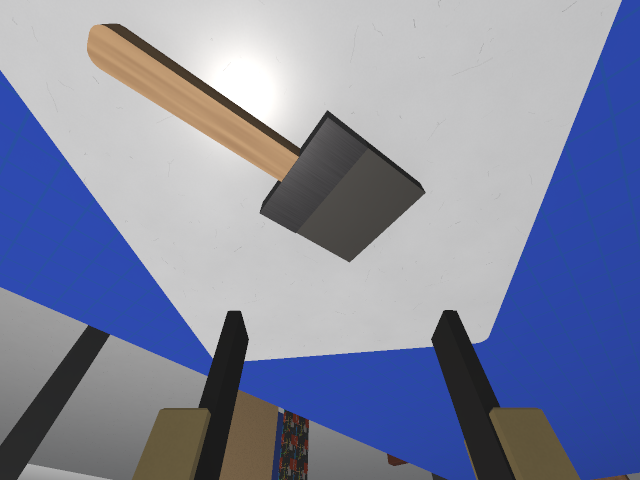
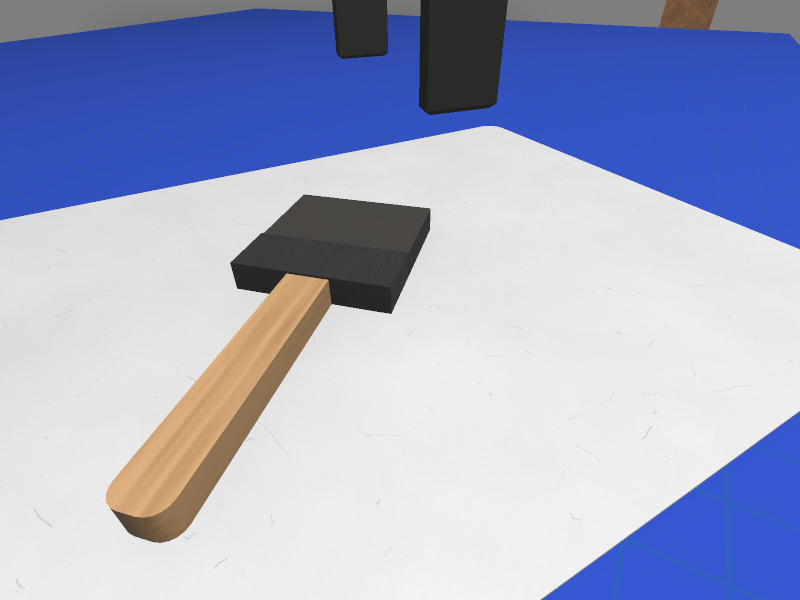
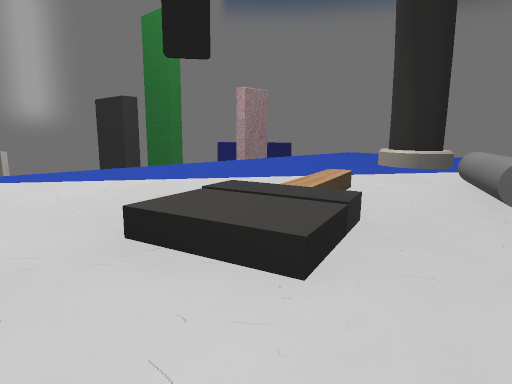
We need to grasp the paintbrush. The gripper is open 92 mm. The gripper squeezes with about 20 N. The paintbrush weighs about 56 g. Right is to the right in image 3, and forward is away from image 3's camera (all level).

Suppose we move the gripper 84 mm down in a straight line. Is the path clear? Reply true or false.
false
